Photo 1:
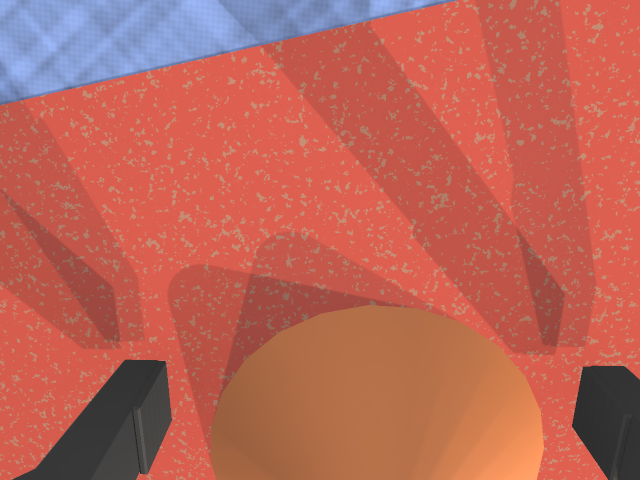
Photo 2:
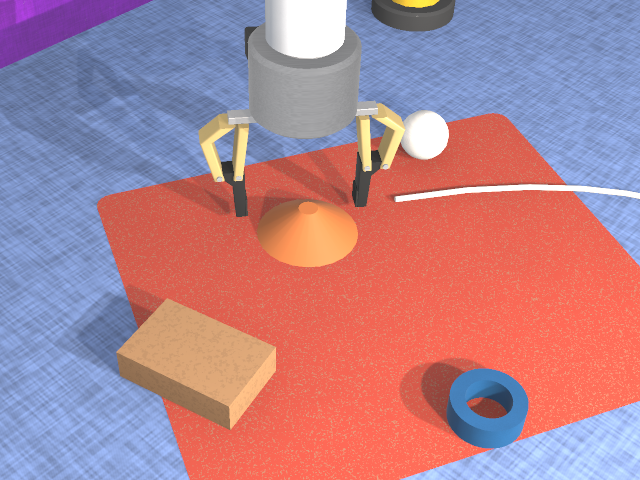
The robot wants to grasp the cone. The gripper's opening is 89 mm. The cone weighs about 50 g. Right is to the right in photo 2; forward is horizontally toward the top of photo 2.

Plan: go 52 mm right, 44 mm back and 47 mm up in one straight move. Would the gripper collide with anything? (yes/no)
no
